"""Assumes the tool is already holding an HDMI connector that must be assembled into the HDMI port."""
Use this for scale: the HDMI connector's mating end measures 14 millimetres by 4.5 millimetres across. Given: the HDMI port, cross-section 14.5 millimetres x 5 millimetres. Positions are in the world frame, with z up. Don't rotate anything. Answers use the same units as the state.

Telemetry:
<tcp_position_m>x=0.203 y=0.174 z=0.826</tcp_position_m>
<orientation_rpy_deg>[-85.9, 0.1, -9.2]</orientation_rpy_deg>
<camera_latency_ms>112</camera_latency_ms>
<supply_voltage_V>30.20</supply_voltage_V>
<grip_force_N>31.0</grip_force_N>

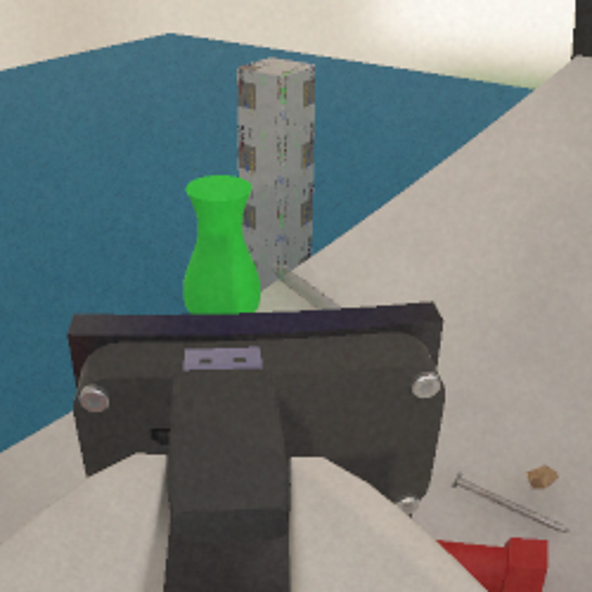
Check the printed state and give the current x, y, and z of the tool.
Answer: x=0.203 y=0.174 z=0.826
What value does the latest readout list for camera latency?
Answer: 112 ms
